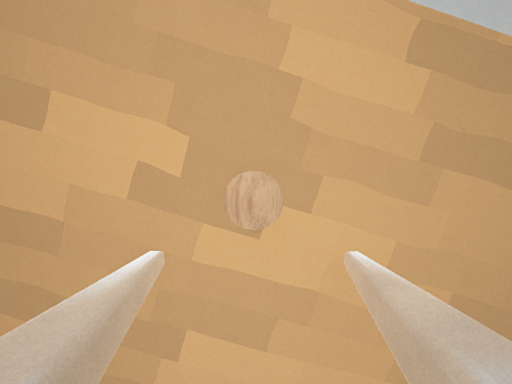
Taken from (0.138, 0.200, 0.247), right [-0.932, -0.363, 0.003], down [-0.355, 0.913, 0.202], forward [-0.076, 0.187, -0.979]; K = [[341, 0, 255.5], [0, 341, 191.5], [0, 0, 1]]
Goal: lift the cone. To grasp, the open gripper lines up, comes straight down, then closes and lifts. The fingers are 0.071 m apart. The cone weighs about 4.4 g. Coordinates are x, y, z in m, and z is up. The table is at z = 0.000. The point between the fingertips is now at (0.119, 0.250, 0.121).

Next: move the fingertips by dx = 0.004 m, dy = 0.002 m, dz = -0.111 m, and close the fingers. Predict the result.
It slips out of the fingers as they lift.

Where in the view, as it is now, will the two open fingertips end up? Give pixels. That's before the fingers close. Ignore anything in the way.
(198, 197) and (297, 198)
